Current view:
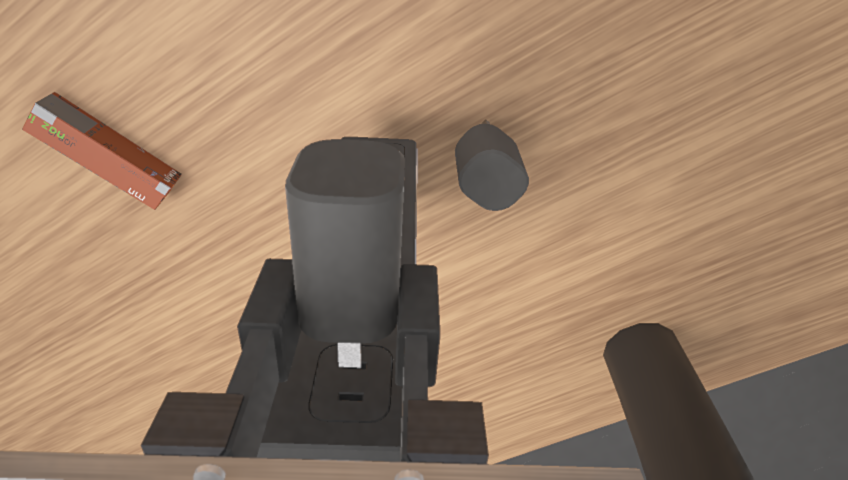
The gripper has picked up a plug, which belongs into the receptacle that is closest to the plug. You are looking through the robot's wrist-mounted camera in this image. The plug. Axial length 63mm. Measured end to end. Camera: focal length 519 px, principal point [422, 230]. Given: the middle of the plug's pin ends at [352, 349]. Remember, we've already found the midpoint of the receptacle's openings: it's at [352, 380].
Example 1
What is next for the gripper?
It's lined up and straight, so guide it straight in.
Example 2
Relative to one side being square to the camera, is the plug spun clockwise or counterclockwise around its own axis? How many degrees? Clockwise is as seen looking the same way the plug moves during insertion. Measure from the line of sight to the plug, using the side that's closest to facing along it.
Clockwise, 7 degrees
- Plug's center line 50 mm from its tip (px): [349, 211]
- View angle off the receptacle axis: 40 degrees
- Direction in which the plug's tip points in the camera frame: [-0.06, 0.83, 0.55]
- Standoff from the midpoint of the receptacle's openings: 14.4 mm
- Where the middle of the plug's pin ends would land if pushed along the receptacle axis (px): [353, 381]
